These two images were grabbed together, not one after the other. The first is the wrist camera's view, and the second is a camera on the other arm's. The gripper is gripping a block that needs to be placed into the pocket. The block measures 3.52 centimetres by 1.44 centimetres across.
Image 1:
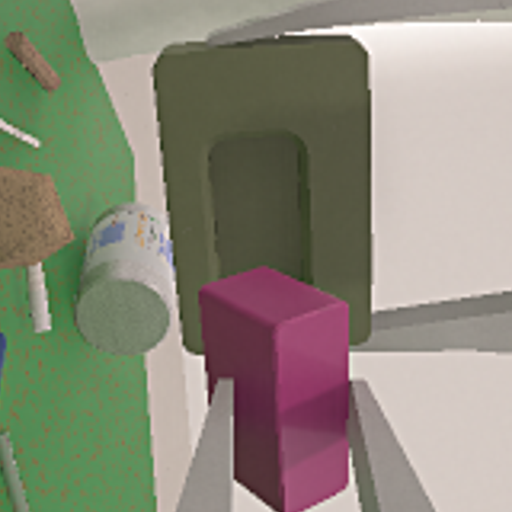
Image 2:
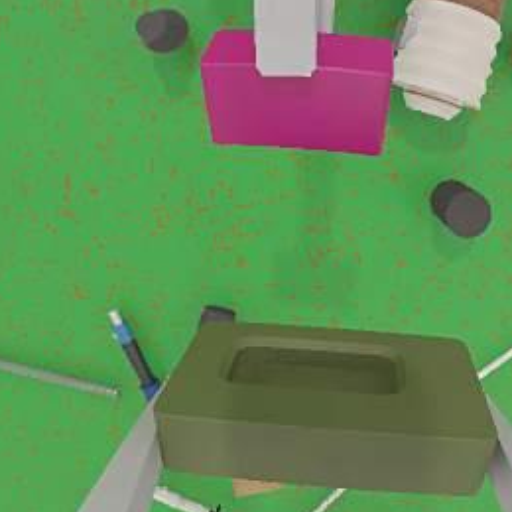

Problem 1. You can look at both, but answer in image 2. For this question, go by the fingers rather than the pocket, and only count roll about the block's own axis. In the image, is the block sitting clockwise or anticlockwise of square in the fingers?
anticlockwise

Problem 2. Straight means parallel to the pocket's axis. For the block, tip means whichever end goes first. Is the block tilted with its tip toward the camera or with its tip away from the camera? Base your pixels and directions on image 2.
It's tilted 34.9° with its tip away from the camera.

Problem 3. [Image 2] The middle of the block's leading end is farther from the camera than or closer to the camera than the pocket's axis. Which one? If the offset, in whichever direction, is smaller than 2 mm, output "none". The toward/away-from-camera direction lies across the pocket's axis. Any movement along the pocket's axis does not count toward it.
Farther

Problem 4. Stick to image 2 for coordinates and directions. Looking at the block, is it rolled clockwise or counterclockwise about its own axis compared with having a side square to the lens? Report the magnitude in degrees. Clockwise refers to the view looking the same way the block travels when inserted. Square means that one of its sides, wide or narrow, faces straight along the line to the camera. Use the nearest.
7.6° clockwise
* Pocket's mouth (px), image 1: [258, 225]
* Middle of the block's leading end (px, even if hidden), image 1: [240, 369]
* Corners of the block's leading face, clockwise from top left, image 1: [198, 288], [266, 266], [275, 438], [215, 465]
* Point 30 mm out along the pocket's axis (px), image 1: [261, 280]
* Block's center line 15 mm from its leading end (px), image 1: [293, 402]
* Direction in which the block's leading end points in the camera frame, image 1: [-0.58, -0.37, 0.72]
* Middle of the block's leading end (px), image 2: [299, 128]
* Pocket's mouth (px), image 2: [313, 362]
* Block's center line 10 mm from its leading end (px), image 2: [299, 91]
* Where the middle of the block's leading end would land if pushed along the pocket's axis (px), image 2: [294, 352]
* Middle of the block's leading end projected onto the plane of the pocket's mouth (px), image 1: [239, 248]
